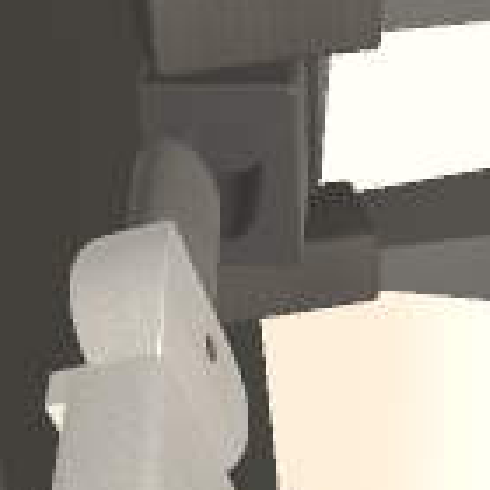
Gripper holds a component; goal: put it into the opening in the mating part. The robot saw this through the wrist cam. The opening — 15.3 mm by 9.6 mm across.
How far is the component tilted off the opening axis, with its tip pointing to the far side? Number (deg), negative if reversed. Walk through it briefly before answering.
If it were straight, the component would be seen about 31° from end-on
It's seen about 36° from end-on
Its rear end leans 36 - 31 = 5° to the far side, so its tip points to the near side
Answer: -5
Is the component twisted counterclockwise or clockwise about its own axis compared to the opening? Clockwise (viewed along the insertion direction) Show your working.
Across its tip, its midline runs from [143, 196] to [213, 178]
Matched to the opening, that would run from [141, 188] to [215, 187]
So it's rolled about 16° counterclockwise
Answer: Counterclockwise
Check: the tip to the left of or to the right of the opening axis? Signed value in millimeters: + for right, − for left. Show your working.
Tip at [178, 188], opening at [221, 180]
Gap along the axis ≈ 0.9 mm
Pushed straight in, it lands at [179, 184]
Its miss has a component of 40.8 px left
Scale that way ≈ 9.13 px/mm
Offset = 40.8 / 9.13 = 4.5 mm
Answer: -4.5
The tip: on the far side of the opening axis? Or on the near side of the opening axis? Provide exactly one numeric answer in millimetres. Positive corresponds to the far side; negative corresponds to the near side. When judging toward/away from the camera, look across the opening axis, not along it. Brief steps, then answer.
Tip at [178, 188], opening at [221, 180]
Gap along the axis ≈ 0.9 mm
Pushed straight in, it lands at [179, 184]
Its miss has a component of 11.8 px to the far side
Scale that way ≈ 7.88 px/mm
Offset = 11.8 / 7.88 = 1.5 mm
Answer: 1.5
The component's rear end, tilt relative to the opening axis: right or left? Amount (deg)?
4° right
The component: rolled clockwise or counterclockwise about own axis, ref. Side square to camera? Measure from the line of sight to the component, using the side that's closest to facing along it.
Counterclockwise
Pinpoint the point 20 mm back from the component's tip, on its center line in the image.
[168, 304]
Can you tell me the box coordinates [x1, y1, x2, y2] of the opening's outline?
[177, 119, 264, 239]
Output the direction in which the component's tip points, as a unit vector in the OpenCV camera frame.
[-0.01, -0.70, 0.71]
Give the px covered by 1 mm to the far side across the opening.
7.9
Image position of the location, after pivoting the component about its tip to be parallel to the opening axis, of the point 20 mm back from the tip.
[156, 289]
